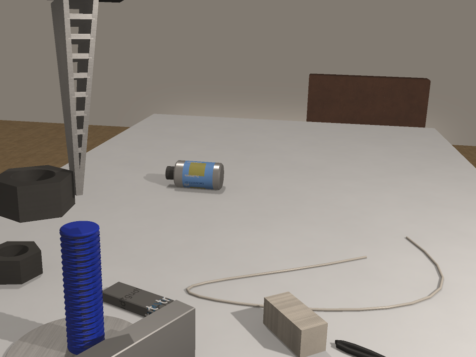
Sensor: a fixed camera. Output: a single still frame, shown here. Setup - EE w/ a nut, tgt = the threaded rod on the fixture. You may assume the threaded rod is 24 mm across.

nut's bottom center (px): (36, 209)
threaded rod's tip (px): (79, 227)
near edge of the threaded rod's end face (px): (80, 233)
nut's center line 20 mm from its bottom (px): (33, 175)
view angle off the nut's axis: 70.8°
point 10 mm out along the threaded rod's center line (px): (78, 211)
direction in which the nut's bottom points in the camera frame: [-0.03, 0.96, 0.28]
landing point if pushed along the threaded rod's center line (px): (37, 232)
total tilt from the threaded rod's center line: 0.2°
